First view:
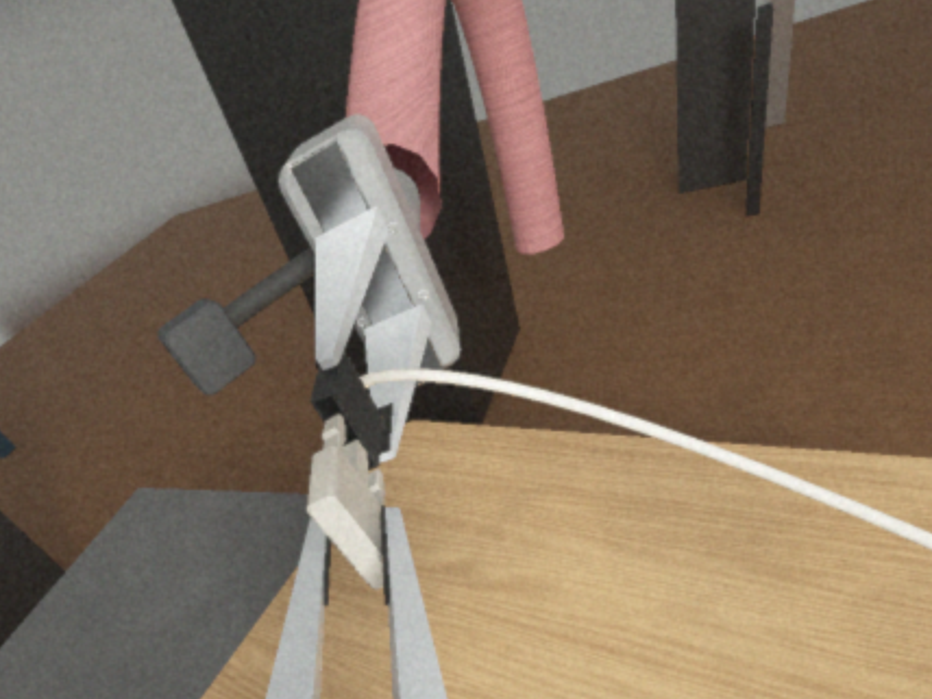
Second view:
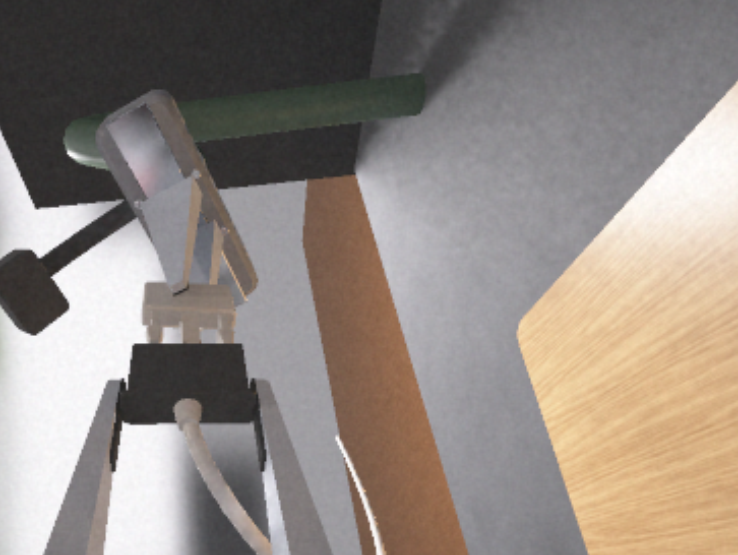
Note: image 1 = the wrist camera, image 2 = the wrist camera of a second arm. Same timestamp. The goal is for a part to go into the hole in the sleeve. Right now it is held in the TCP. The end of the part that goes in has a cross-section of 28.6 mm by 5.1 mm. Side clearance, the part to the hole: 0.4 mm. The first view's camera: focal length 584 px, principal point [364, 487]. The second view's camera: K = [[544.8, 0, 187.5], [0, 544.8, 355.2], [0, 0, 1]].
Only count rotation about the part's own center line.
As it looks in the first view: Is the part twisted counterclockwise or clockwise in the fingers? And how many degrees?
Counterclockwise, 31.1°
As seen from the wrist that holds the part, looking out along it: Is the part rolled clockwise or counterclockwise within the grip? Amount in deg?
Counterclockwise, 31.1°
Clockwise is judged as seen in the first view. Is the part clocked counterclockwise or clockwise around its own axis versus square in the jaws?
Counterclockwise
